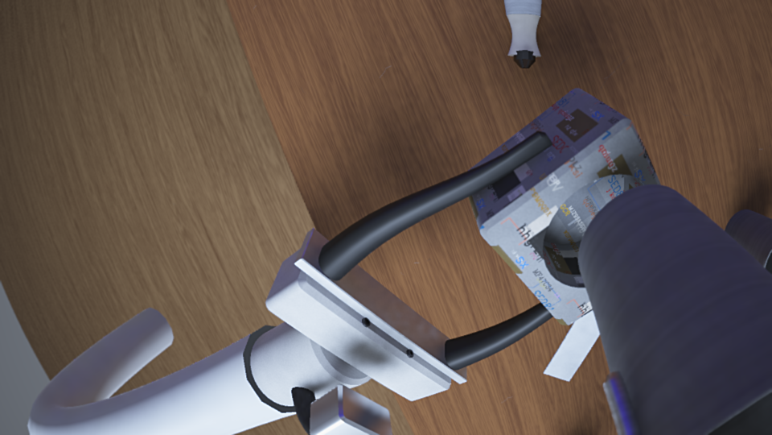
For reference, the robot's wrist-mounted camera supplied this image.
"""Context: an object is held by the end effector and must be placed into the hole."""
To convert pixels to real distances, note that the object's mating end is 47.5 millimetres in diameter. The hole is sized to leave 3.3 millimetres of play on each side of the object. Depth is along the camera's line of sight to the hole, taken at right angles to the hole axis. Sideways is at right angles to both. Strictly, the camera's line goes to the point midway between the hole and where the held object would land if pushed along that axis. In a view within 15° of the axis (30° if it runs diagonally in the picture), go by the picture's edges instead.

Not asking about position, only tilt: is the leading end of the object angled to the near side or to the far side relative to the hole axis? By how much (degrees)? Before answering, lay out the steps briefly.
If it were straight, the object would be seen about 49° from end-on
It's seen about 44° from end-on
Its tail end leans 49 - 44 = 5° to the near side, so its leading end points to the far side
So: far side, 5°
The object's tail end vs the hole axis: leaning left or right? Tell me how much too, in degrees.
left, 2°
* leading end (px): [638, 245]
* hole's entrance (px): [604, 236]
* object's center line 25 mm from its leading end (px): [668, 290]
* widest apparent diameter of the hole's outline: 132 px
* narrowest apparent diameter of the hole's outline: 95 px
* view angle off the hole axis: 45°
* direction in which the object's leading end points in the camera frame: [0.11, -0.50, 0.86]
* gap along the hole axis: 18.2 mm
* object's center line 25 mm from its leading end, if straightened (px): [673, 291]
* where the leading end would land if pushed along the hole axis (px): [616, 217]
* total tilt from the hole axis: 6°
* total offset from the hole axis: 9.0 mm
